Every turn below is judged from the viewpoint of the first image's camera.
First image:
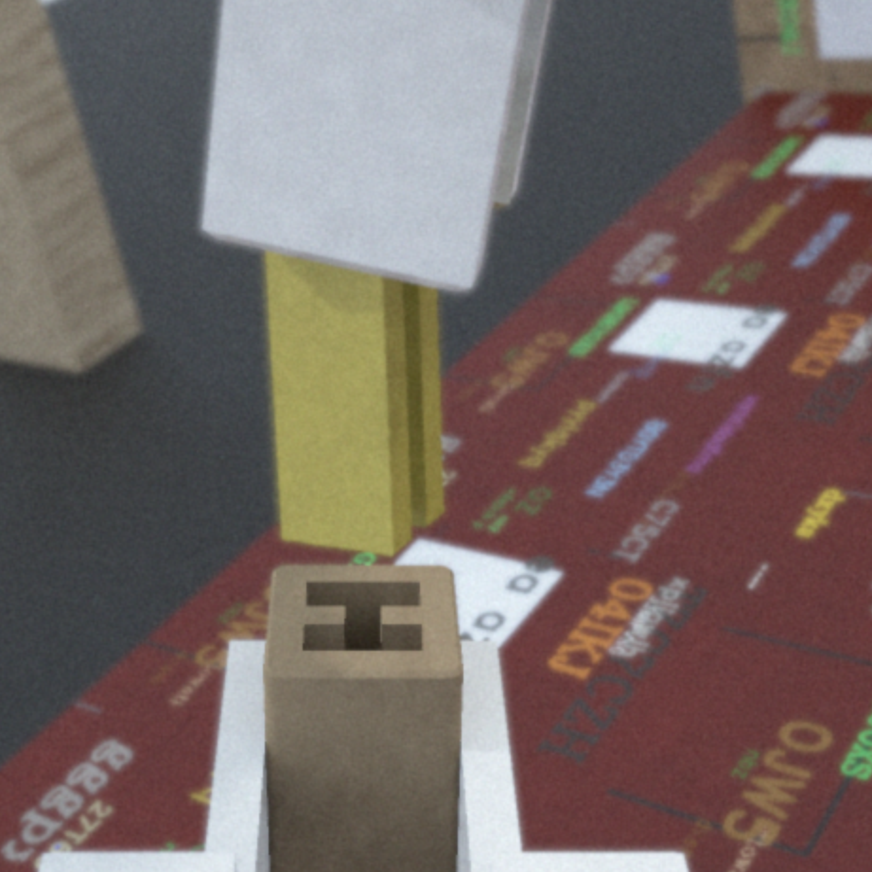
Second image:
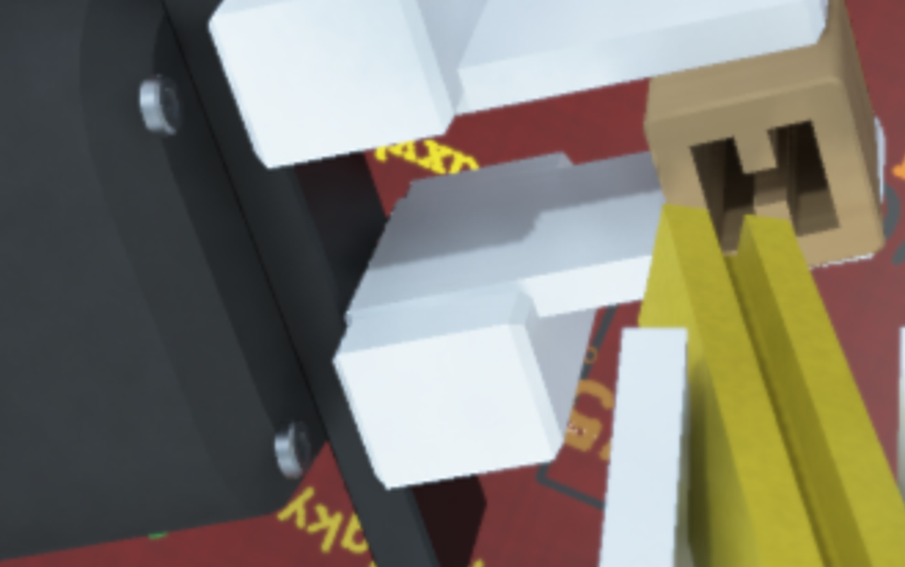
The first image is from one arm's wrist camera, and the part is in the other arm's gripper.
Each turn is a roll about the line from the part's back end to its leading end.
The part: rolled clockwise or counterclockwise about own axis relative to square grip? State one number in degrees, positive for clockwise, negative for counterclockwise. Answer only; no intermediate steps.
12.2

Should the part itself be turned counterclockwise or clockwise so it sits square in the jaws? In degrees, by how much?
Counterclockwise, 12.2 degrees
